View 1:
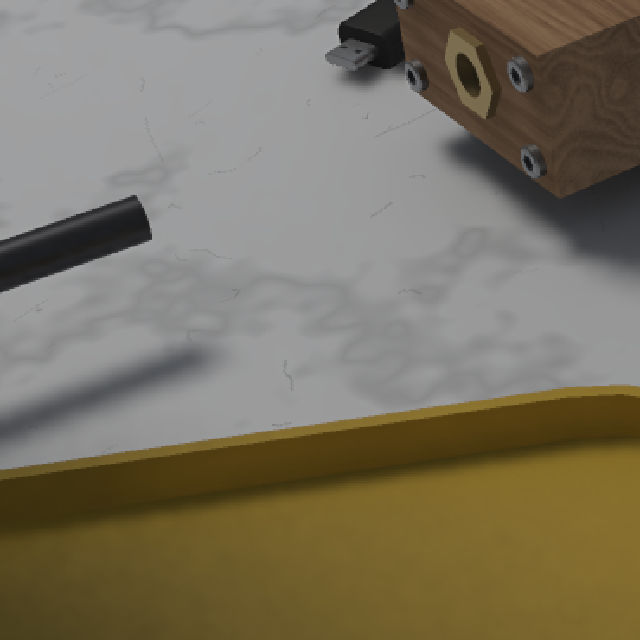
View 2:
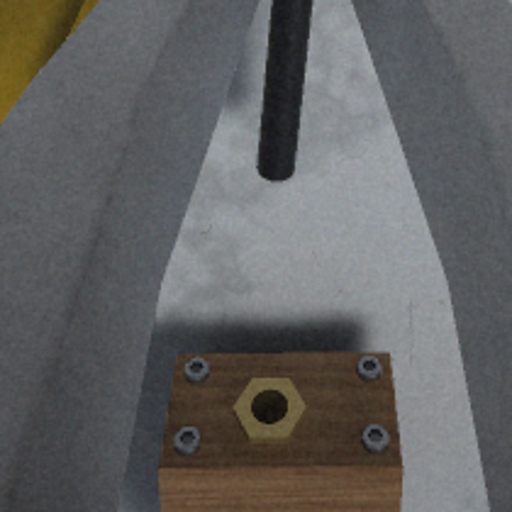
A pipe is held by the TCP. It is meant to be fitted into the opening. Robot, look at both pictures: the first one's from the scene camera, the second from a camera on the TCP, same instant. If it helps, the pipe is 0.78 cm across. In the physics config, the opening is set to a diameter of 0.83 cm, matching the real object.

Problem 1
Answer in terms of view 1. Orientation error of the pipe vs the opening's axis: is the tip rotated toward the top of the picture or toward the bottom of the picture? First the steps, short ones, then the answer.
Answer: Tip at x=142, y=217
20 mm back along its center line: x=24, y=258
If it were straight, that would be at x=27, y=263
The difference has a component of 6.0 px toward the top of the picture
At about 6.35 px/mm, that's 6.0 / 6.35 = 0.9 mm
Its rear end leans asin(0.9 / 20) = 3° that way, so its tip points toward the bottom of the picture
Answer: down
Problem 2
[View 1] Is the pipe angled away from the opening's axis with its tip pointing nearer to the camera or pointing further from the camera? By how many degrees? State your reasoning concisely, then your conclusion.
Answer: Tip at x=142, y=217
20 mm back along its center line: x=24, y=258
If it were straight, that would be at x=27, y=263
The difference has a component of 2.0 px further from the camera
At about 1.3 px/mm, that's 2.0 / 1.3 = 1.5 mm
Its rear end leans asin(1.5 / 20) = 4° that way, so its tip points nearer to the camera
Answer: nearer, 4°
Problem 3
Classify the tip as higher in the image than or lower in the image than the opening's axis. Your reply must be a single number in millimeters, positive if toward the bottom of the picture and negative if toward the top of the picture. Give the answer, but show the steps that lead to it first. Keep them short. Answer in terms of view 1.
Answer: Tip at x=142, y=217, opening at x=467, y=75
Gap along the axis ≈ 61.5 mm
Pushed straight in, it lands at x=465, y=89
Its miss has a component of 11.8 px toward the bottom of the picture
Scale that way ≈ 5.83 px/mm
Offset = 11.8 / 5.83 = 2.0 mm
Answer: 2.0
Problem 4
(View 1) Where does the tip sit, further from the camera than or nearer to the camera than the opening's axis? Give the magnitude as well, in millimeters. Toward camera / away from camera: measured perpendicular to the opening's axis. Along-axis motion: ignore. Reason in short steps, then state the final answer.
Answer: View 1: tip at x=142, y=217, opening at x=467, y=75
View 2: tip at x=275, y=168, opening at x=269, y=406
Let g be the gap along the axis, d the offset away from view 1's camera, and s the offset downward in view 1
s ≈ 2.0 mm
In view 1 it looks 57.9 mm out along the axis: 0.92 g + 0.39 d = 57.9
In view 2 it looks 1.9 mm across the axis (right is positive): 0.88 d - 0.48 s = 1.9
Solving: g = 61.6 mm, d = 3.2 mm
Answer: further, 3.2 mm
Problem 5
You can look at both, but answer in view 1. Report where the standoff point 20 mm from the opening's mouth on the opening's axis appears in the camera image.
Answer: x=366, y=115
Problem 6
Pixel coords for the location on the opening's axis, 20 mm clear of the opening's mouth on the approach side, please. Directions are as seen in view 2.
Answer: x=268, y=338
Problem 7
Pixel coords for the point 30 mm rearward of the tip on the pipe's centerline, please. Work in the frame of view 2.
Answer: x=288, y=39
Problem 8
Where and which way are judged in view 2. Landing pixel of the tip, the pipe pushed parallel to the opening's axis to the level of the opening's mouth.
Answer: x=278, y=392
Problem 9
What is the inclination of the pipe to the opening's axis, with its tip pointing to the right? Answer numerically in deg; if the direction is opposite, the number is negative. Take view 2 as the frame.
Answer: -5
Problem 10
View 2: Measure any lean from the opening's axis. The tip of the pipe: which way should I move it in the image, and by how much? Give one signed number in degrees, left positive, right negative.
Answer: -5°
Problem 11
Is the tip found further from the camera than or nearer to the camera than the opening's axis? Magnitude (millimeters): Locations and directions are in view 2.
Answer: further, 3.4 mm
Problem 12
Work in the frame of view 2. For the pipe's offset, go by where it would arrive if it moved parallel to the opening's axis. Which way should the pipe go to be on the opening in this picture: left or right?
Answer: left
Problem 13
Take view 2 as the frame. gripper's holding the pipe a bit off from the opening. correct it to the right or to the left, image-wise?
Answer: to the left
